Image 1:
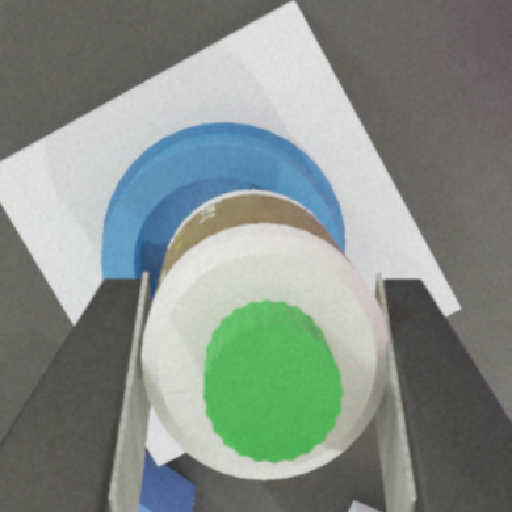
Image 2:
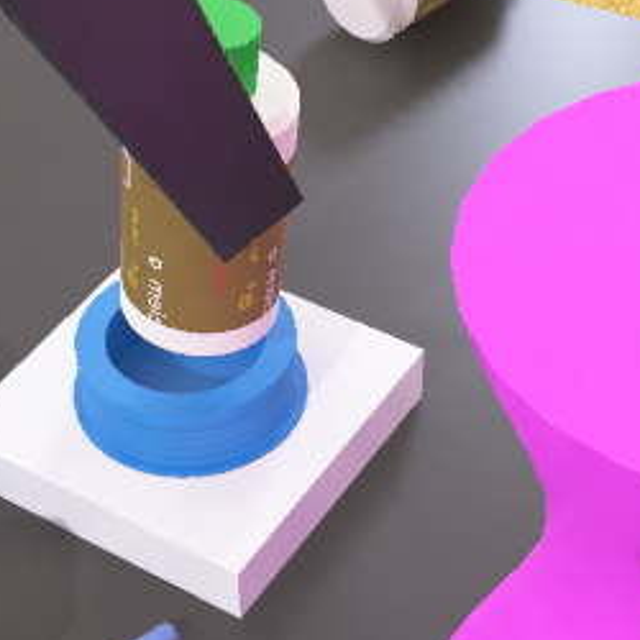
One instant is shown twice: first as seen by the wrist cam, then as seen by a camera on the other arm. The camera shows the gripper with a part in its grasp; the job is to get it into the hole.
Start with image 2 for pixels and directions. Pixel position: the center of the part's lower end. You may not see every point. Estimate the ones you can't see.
[199, 307]

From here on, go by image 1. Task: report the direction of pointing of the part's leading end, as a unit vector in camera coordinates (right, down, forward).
[-0.05, -0.04, 1.00]

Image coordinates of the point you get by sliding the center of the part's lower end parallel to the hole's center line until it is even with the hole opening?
[252, 257]

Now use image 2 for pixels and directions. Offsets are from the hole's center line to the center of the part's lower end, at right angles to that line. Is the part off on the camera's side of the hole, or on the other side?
the camera's side

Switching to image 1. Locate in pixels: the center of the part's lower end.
[251, 276]

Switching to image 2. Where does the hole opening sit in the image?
[185, 335]

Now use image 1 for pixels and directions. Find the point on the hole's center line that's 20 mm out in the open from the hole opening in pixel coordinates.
[215, 298]

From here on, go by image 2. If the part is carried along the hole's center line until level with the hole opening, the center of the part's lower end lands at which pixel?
[203, 350]

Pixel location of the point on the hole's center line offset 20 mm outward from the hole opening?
[177, 258]

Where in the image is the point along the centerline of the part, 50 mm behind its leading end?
[211, 88]

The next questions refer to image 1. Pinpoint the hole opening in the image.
[221, 263]

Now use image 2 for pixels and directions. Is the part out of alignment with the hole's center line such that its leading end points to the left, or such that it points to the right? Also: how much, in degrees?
left, 6°

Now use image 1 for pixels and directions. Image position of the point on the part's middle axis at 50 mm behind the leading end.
[267, 359]

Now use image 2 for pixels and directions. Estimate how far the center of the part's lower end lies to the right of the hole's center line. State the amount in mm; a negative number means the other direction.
3

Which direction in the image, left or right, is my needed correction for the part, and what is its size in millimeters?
Left, 3 mm

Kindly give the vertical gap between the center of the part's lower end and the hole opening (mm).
12 mm

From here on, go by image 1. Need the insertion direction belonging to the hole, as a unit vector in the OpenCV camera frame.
[0.00, -0.13, 0.99]
